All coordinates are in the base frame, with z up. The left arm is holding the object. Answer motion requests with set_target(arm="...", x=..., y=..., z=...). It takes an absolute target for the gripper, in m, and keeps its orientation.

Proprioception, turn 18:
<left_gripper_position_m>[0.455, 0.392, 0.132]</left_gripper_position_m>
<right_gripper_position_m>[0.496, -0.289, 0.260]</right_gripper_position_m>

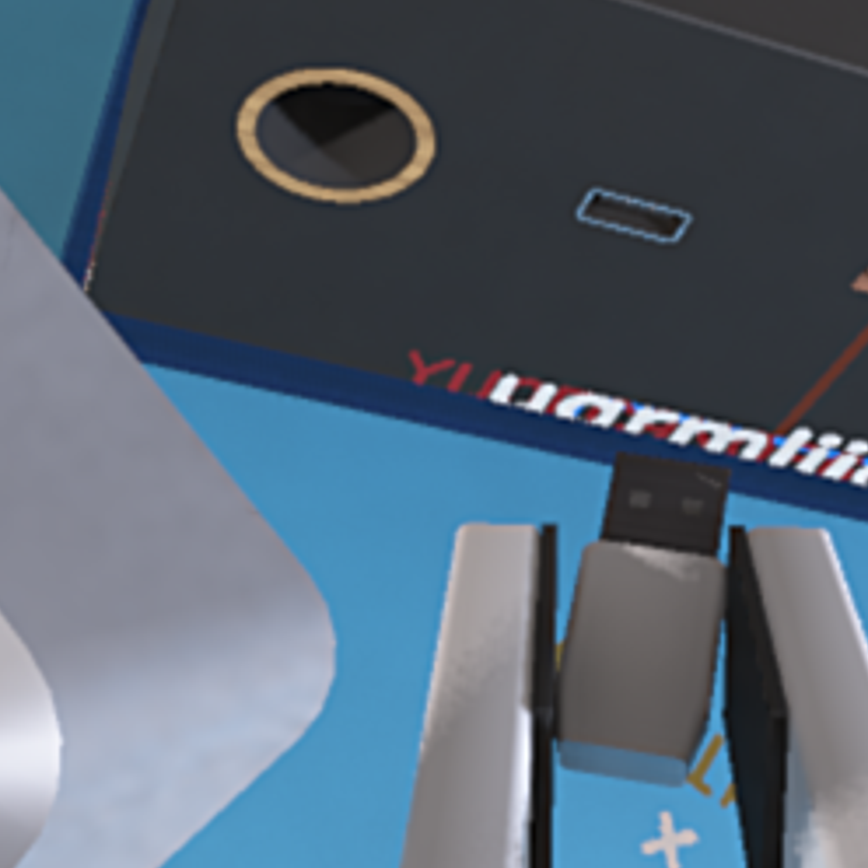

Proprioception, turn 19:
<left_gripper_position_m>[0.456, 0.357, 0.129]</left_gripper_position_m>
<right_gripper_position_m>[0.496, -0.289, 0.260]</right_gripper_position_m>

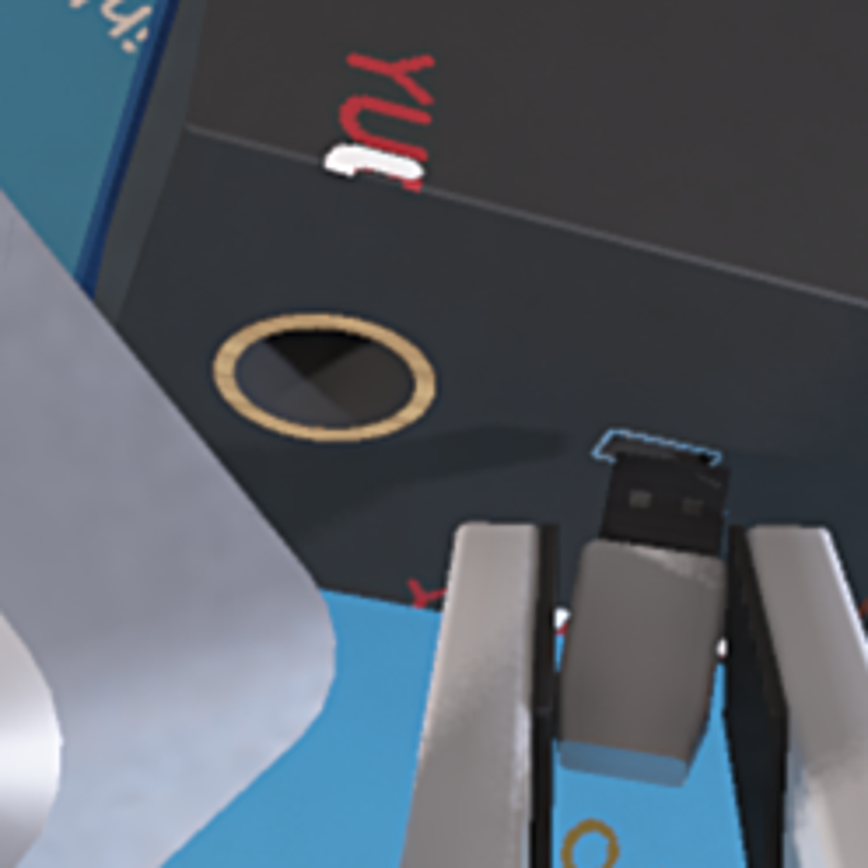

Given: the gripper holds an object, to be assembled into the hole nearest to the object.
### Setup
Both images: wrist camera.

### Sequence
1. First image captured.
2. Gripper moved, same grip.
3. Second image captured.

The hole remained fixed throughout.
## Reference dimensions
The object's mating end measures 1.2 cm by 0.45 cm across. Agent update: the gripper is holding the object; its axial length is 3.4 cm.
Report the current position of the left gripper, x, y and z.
[0.456, 0.357, 0.129]
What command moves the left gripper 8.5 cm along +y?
set_target(arm="left", x=0.456, y=0.442, z=0.129)
